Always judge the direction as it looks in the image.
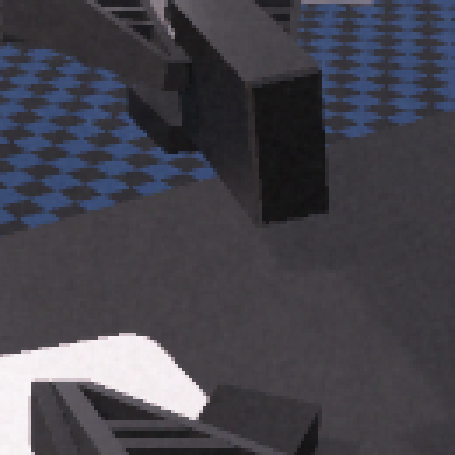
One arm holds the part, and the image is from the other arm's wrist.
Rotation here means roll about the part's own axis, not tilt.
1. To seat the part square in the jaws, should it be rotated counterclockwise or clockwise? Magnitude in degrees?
clockwise, 14°
